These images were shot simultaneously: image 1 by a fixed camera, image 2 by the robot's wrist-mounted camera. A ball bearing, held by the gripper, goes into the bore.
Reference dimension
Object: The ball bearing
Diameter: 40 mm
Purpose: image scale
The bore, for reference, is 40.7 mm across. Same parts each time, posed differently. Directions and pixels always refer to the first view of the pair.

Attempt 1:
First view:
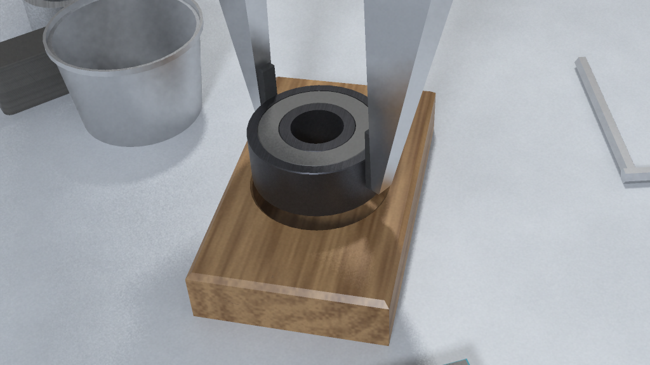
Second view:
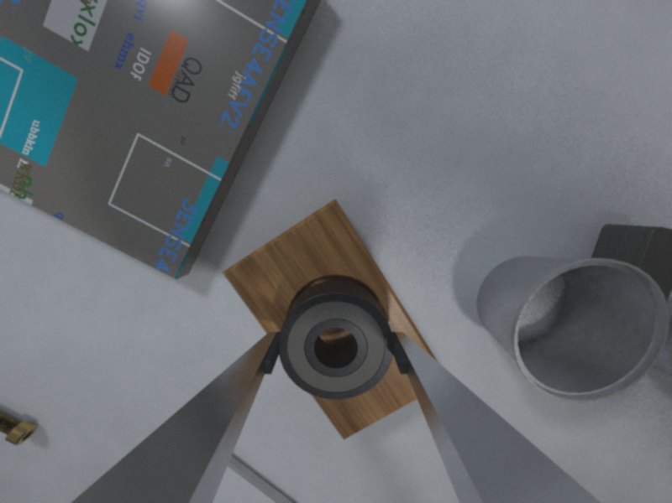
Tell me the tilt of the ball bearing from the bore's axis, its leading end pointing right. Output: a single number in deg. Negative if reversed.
0

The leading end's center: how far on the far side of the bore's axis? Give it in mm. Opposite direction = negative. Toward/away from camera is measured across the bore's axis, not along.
0.1

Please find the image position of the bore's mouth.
(320, 180)

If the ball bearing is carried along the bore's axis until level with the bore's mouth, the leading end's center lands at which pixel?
(320, 180)

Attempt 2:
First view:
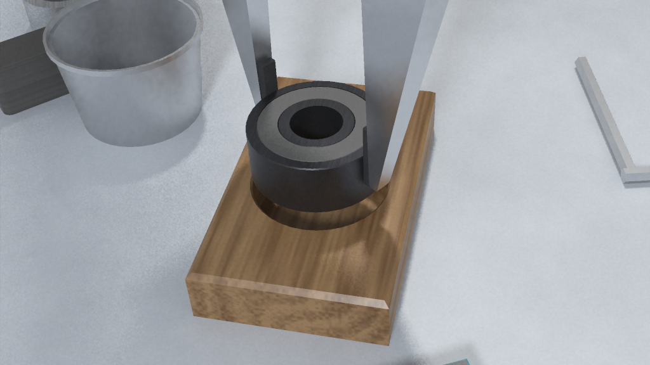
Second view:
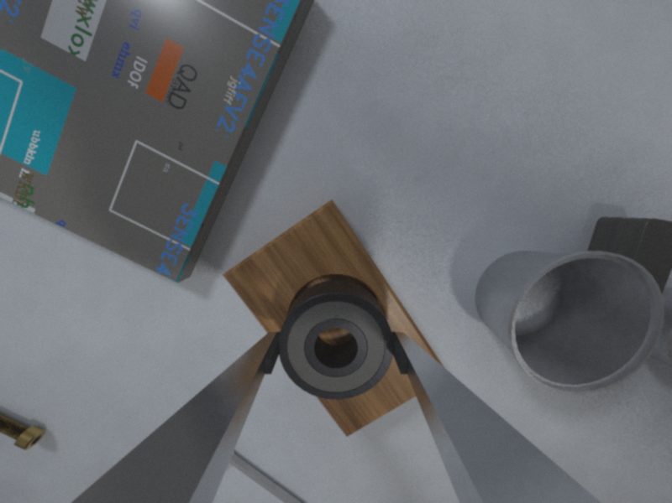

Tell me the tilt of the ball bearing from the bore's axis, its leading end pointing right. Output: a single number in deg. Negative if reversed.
0

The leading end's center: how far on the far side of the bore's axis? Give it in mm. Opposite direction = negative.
0.0

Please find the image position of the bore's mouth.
(320, 180)

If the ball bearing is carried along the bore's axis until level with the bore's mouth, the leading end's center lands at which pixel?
(320, 180)
